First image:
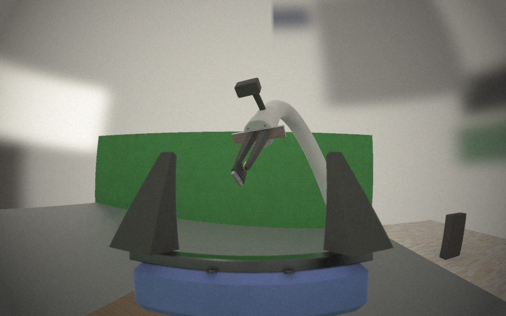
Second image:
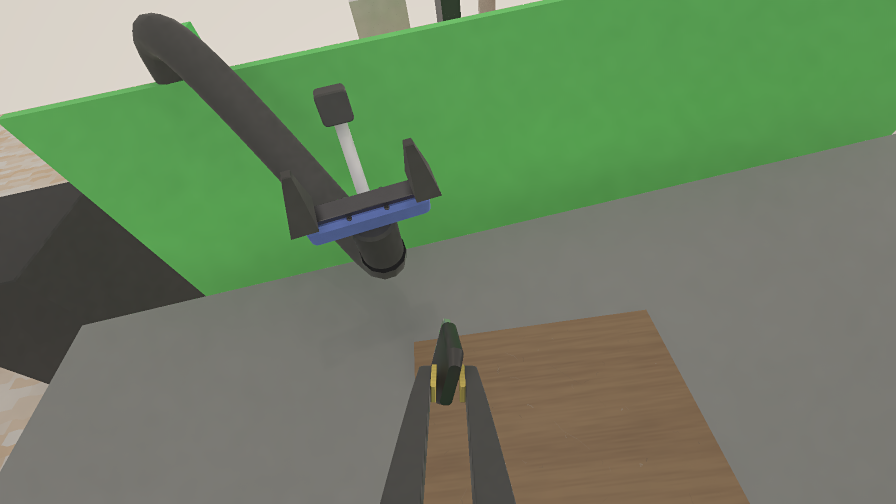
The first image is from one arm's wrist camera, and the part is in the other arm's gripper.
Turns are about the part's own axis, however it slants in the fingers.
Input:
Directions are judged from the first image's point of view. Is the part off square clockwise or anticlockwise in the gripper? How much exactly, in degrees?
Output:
Anticlockwise, 14 degrees
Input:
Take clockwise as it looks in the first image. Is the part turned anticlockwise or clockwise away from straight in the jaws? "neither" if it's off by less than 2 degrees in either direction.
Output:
Anticlockwise
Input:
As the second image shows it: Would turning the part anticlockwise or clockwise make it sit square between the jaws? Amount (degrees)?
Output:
Anticlockwise, 14 degrees
